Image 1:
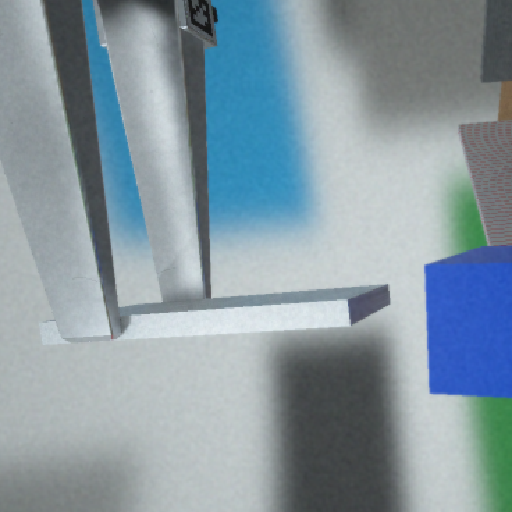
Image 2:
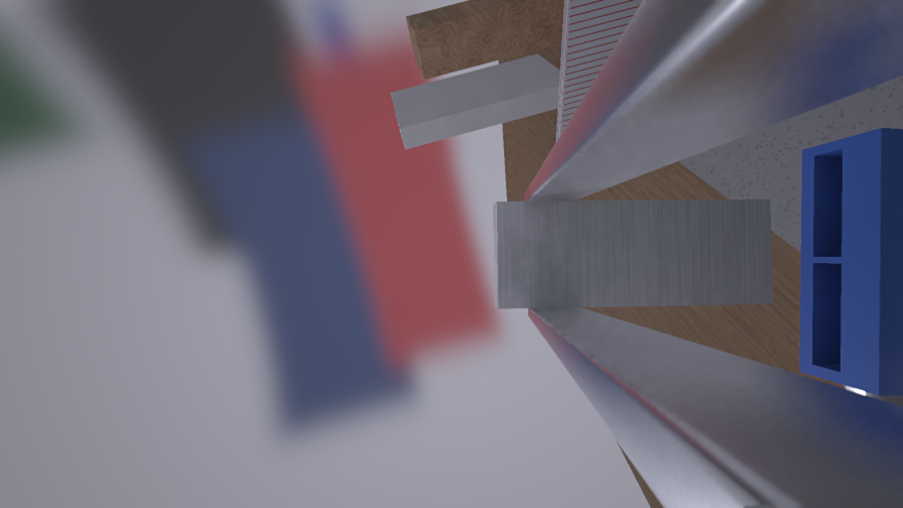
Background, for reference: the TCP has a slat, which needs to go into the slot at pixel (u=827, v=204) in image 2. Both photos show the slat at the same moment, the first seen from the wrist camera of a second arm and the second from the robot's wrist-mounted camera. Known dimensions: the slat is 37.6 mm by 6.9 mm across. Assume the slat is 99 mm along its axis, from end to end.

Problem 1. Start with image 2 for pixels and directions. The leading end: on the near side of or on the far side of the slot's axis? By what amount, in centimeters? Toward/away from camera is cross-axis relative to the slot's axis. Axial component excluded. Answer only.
Near side, 0.30 cm
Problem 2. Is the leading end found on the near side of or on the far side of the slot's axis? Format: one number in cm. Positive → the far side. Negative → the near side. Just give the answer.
-0.30
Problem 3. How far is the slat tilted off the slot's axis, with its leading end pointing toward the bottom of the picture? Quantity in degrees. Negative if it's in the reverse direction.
-2
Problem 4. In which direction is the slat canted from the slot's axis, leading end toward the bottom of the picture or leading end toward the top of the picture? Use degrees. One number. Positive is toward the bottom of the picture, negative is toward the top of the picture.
-2
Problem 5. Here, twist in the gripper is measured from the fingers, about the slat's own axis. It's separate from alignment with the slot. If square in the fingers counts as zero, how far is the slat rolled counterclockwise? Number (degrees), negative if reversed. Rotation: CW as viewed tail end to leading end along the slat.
0
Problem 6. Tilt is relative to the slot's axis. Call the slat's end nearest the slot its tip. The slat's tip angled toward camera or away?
toward
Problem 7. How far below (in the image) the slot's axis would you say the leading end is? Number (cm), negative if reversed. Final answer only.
+1.82
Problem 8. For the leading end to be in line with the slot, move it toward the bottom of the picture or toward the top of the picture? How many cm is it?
Up, 1.82 cm
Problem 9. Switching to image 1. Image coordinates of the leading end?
(372, 302)
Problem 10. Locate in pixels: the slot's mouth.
(474, 296)
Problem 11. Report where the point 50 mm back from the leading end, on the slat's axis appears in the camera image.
(222, 313)
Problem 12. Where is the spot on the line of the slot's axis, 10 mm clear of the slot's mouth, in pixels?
(443, 296)
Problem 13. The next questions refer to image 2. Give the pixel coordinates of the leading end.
(763, 251)
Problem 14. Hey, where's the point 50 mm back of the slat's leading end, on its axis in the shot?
(629, 253)
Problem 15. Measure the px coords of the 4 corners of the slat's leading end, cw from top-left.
(753, 202), (770, 199), (773, 303), (755, 301)
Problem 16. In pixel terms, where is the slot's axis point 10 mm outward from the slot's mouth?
(803, 203)
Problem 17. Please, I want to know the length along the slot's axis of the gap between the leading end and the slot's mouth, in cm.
2.77 cm
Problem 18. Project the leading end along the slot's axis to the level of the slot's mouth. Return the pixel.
(829, 252)
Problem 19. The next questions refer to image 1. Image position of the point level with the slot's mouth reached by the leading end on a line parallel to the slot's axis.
(465, 302)
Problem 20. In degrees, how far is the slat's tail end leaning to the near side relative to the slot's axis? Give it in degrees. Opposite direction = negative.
+1
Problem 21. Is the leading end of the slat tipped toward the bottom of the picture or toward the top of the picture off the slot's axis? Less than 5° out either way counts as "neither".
neither
